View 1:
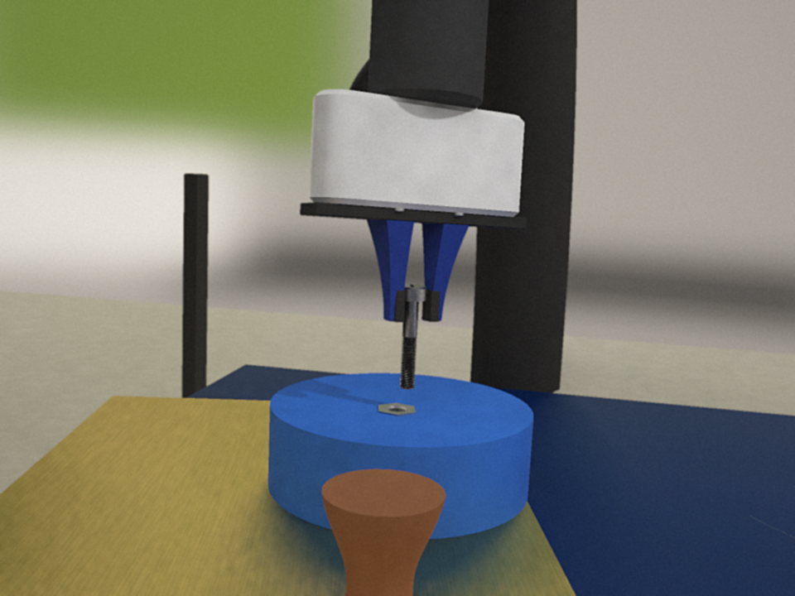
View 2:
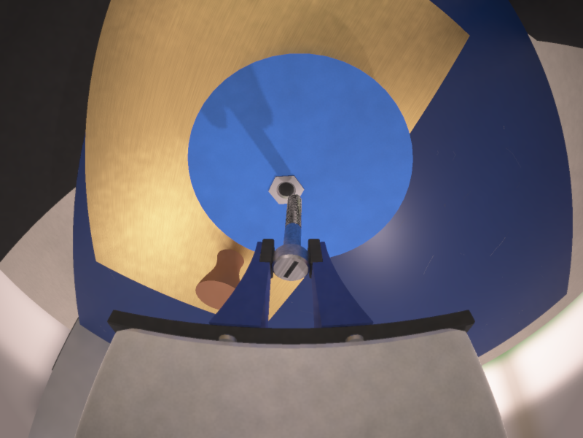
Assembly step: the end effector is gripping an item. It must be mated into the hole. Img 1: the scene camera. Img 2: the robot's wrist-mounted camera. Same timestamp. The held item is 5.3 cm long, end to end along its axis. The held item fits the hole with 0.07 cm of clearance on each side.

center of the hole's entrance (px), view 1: [396, 408]
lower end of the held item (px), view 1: [407, 387]
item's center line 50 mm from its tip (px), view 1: [411, 292]
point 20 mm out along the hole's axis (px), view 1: [398, 370]
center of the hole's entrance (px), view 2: [286, 190]
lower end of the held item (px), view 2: [294, 199]
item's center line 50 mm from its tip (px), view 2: [291, 263]
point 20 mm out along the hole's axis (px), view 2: [283, 208]
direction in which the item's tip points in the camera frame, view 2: [0.04, -0.59, 0.81]
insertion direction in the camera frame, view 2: [0.04, -0.59, 0.81]
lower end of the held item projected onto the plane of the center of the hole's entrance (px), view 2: [295, 190]
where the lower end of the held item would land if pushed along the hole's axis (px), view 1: [406, 407]
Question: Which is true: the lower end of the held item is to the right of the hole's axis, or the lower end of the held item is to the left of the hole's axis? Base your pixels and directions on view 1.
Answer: right
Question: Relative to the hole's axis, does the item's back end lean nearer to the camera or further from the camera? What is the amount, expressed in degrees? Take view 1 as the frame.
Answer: 0°
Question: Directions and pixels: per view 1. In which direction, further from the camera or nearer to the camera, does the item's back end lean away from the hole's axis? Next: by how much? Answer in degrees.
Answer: 0°
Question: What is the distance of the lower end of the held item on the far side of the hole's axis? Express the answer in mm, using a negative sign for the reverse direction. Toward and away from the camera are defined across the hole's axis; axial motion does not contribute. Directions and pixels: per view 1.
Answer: 2.6
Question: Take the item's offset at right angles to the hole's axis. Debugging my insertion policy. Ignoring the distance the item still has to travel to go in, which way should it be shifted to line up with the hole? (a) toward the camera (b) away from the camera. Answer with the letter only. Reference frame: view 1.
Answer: a
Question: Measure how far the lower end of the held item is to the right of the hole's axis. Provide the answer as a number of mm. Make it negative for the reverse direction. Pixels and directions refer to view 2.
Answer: 5.4
